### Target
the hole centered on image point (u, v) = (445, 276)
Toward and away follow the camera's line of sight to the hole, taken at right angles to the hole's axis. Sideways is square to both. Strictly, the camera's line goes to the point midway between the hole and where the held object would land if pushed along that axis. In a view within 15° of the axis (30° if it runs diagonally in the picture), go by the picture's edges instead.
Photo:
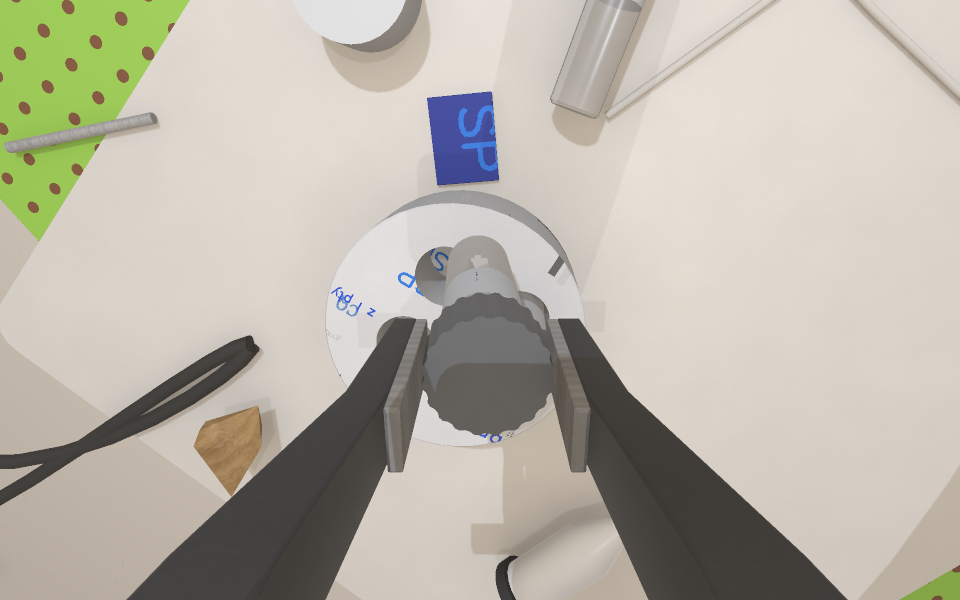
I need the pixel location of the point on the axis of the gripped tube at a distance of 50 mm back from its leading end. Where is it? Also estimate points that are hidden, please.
(483, 327)
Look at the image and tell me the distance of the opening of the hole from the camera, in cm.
18.2 cm
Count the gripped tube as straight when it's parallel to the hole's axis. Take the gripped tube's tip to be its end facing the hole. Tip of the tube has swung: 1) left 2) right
1
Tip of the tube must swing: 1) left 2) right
2
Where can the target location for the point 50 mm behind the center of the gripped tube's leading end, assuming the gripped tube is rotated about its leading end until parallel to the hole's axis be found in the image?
(459, 327)
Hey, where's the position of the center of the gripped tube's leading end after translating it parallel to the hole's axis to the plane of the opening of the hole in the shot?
(483, 247)
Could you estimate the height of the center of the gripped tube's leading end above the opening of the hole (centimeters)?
2.08 cm
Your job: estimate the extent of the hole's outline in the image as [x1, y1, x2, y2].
[415, 246, 476, 305]
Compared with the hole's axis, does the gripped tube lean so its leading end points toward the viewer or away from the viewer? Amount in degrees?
away, 2°
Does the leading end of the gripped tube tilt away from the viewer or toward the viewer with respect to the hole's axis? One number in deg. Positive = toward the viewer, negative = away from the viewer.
-2
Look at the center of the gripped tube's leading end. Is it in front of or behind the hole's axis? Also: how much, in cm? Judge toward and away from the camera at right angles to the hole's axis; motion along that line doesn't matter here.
in front, 1.46 cm
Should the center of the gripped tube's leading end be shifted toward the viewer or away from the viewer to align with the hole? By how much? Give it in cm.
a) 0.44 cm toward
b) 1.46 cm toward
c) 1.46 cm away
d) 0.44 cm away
c
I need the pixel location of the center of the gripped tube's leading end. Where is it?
(478, 264)
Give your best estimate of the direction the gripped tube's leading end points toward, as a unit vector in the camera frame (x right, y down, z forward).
[-0.04, -0.32, 0.95]
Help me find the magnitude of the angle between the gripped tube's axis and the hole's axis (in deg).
6°
